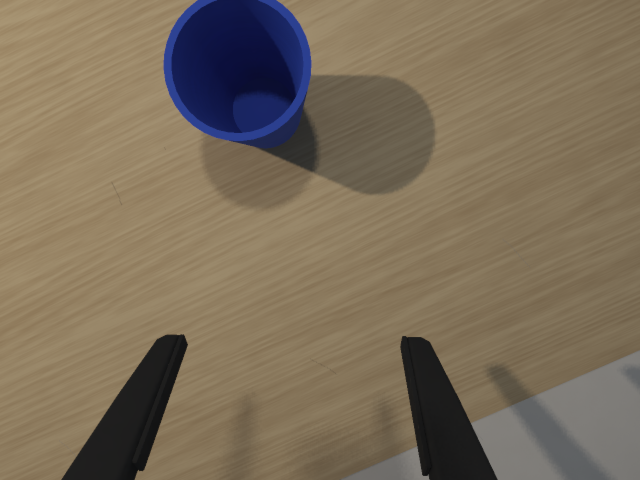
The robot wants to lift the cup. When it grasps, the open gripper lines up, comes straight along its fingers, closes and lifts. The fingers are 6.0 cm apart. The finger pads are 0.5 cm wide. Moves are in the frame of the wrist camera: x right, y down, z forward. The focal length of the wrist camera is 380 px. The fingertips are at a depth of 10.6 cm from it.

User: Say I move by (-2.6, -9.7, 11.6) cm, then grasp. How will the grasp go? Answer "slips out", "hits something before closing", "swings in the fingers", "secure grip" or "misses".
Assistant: secure grip

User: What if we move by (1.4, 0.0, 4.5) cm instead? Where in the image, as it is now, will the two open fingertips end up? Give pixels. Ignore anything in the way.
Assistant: (260, 309) and (411, 310)

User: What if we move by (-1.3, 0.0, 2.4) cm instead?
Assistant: (174, 321) and (349, 322)

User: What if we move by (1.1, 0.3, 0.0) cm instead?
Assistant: (224, 350) and (439, 352)

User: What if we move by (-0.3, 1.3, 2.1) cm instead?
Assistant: (198, 361) and (378, 363)
